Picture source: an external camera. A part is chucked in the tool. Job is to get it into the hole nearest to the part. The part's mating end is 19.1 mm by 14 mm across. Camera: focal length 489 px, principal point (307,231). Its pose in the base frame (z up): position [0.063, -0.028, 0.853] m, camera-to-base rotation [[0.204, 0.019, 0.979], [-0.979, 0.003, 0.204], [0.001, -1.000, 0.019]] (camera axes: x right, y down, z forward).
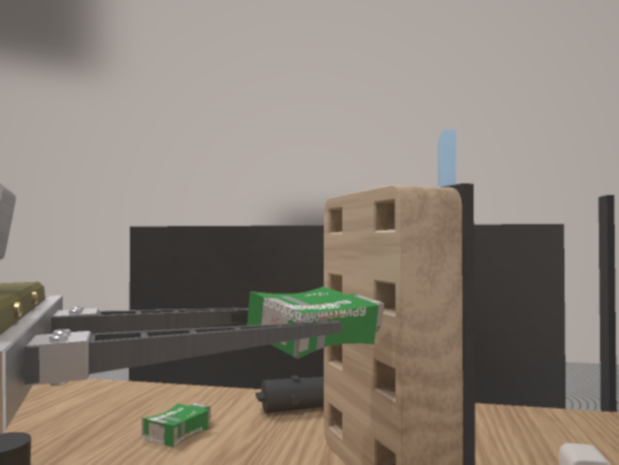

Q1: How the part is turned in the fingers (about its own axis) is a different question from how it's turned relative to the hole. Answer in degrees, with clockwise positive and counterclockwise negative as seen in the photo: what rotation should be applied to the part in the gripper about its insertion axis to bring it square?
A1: -8.2°
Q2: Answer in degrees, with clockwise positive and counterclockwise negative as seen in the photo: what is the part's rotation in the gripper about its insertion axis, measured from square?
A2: +8.2°
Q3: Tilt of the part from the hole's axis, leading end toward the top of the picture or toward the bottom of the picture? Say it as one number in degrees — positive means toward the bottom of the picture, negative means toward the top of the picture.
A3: -2.2
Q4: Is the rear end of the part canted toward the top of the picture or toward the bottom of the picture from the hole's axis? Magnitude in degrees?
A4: 2.2 degrees down
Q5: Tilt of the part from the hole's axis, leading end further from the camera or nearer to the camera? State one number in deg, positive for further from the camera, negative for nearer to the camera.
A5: 18.5
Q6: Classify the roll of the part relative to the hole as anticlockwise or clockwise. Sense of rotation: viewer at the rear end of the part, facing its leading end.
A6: clockwise
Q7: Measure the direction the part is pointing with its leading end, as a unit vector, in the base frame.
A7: [0.78, -0.62, -0.01]
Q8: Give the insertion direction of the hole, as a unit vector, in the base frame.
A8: [0.54, -0.84, 0.00]
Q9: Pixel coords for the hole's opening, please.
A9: (384,297)
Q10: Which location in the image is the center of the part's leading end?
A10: (371,311)
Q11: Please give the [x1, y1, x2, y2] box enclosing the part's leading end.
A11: [359, 296, 384, 326]
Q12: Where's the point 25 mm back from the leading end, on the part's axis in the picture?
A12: (334,315)
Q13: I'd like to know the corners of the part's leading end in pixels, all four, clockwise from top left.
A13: (361,296), (384,303), (381,326), (359,318)
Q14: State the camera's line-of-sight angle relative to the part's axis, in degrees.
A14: 43.5
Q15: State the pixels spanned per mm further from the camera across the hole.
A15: 1.0
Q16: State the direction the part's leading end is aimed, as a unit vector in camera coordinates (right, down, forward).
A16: [0.77, 0.02, 0.64]
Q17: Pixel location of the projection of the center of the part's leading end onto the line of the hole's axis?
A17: (371,297)
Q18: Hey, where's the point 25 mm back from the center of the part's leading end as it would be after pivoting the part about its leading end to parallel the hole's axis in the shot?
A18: (325,313)
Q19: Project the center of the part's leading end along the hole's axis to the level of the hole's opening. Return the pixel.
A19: (384,310)
